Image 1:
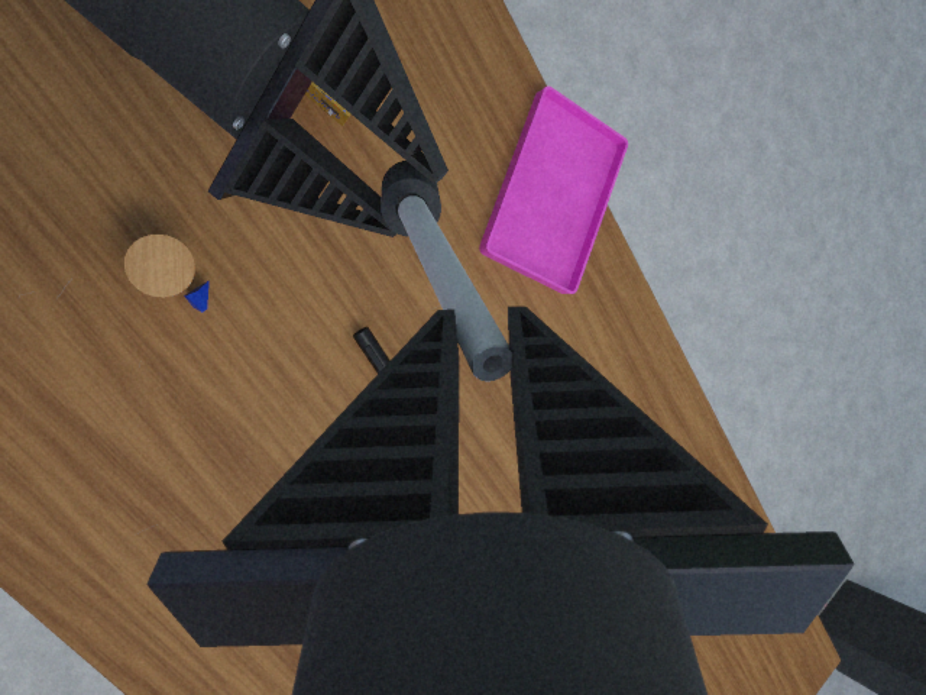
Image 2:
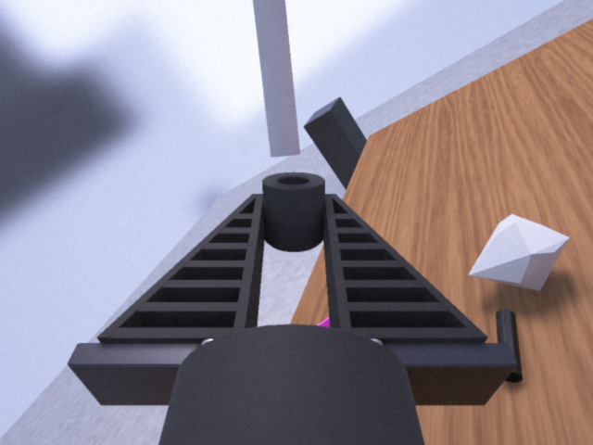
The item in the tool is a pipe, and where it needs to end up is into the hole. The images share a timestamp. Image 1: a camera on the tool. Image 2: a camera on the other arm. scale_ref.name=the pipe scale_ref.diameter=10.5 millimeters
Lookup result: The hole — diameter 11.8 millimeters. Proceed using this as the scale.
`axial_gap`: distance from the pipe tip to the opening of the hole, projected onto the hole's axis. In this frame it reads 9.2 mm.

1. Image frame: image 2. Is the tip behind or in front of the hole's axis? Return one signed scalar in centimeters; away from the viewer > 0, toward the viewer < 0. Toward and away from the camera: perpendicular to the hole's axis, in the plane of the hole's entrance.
-0.15

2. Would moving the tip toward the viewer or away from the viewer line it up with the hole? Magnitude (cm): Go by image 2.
Away, 0.15 cm

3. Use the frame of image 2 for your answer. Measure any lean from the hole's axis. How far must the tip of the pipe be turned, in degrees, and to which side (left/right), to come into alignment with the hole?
5 degrees, left

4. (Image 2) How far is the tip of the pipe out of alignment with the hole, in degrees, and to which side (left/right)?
5 degrees, right

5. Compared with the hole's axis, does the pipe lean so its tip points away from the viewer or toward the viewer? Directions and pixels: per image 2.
Toward

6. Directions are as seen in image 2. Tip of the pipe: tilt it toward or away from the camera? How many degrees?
Away, 8°

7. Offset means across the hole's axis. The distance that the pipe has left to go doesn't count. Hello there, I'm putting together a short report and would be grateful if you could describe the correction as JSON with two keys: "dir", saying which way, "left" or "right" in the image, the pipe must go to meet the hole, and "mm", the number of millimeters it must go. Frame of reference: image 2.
{"dir": "right", "mm": 2.8}
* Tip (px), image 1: [412, 210]
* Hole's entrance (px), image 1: [411, 209]
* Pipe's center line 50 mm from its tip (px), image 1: [446, 274]
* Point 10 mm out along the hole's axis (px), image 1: [411, 219]
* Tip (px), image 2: [285, 155]
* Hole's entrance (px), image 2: [293, 179]
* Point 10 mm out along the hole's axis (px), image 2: [293, 152]
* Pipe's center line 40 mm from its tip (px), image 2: [272, 30]
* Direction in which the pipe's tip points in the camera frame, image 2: [0.10, 0.97, 0.24]
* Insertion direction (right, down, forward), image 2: [0.00, 0.93, 0.38]
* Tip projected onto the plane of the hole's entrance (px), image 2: [285, 180]
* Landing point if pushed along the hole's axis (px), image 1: [411, 201]

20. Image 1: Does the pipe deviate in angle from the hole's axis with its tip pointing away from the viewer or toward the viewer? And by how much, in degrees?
Toward, 1°
